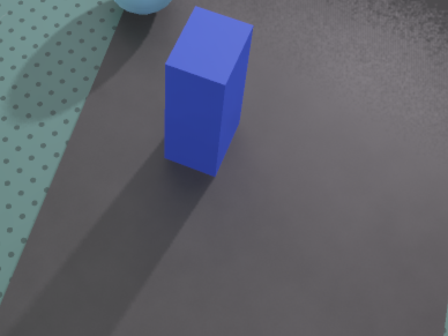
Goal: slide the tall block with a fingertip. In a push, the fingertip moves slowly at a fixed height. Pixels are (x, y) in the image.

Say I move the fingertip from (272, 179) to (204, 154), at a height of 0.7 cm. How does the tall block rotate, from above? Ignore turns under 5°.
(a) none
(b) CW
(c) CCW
b
